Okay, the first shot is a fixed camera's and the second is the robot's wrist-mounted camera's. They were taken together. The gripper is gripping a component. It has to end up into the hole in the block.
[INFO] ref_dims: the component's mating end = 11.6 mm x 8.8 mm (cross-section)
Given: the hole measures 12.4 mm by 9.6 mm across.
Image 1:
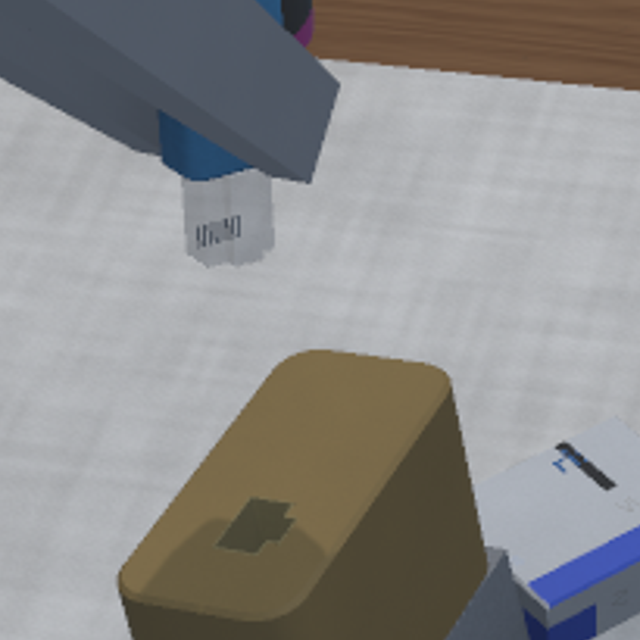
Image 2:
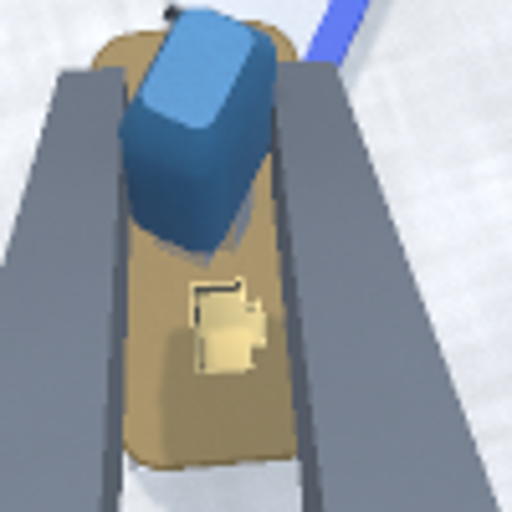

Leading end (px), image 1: (230, 252)
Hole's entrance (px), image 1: (253, 525)
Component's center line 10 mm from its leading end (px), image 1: (227, 191)
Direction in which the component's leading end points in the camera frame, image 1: [0.03, 0.93, 0.37]
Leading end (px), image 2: (202, 219)
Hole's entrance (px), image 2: (221, 326)
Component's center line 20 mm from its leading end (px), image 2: (200, 161)
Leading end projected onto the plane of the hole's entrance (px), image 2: (215, 253)
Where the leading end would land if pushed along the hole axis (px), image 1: (286, 482)
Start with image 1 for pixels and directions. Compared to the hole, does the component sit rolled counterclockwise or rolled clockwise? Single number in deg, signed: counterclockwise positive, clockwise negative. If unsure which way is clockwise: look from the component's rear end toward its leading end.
-30
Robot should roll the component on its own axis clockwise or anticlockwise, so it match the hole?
anticlockwise
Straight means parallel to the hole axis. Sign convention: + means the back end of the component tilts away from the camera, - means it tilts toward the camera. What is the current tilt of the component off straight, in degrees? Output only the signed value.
+8
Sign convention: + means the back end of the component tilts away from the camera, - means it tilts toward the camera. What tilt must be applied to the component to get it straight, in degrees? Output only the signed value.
-8
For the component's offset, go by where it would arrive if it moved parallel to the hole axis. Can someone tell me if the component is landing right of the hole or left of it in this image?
It's landing right of it.
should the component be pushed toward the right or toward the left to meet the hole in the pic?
toward the left
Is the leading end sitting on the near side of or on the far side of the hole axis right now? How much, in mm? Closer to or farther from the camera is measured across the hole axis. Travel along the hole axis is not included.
8.8 mm to the far side
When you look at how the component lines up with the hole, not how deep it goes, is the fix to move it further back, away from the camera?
No
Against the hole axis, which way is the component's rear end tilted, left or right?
Right
